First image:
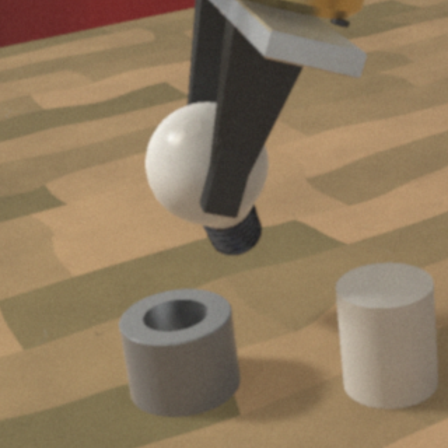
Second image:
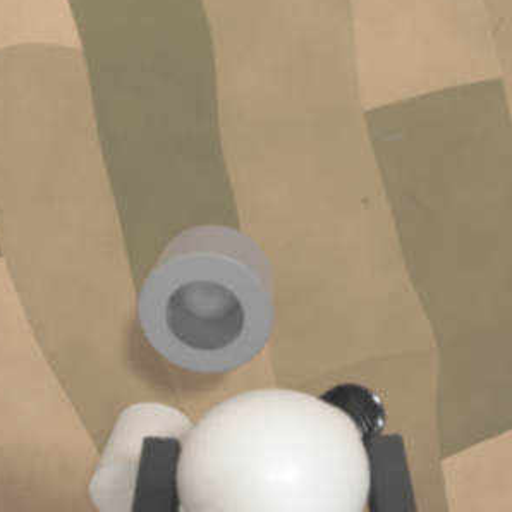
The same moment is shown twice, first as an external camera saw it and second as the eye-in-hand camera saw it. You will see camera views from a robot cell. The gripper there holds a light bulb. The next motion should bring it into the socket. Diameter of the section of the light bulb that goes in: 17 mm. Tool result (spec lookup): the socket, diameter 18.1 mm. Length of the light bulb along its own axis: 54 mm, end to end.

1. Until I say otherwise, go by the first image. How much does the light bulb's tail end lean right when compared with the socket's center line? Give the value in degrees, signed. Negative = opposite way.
-10

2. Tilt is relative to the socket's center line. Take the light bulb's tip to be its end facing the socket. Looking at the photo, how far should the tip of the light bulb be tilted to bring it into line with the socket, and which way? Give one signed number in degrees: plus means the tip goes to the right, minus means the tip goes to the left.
-10°
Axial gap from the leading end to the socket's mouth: 5.4 mm
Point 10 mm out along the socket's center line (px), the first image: (170, 282)
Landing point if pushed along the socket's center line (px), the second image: (350, 401)

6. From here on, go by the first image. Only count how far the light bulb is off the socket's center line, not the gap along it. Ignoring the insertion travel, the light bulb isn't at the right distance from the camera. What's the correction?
Bring it closer to the camera.

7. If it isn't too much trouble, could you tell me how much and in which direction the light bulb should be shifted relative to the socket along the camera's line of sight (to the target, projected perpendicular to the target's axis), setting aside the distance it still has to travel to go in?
36.8 mm toward the camera
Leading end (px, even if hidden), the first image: (236, 233)
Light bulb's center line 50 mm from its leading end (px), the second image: (233, 505)
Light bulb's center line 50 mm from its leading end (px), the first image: (196, 137)
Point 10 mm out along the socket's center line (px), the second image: (199, 336)
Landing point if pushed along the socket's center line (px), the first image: (238, 249)
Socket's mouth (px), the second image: (204, 316)

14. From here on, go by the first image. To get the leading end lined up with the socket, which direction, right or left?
Left

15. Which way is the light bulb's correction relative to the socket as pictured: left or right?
Left
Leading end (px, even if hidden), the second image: (353, 414)

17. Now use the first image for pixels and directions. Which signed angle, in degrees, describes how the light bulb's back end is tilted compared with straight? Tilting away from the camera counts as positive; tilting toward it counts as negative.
-33°

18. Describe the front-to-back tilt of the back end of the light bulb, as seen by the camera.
Leaning toward the camera
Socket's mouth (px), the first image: (175, 315)
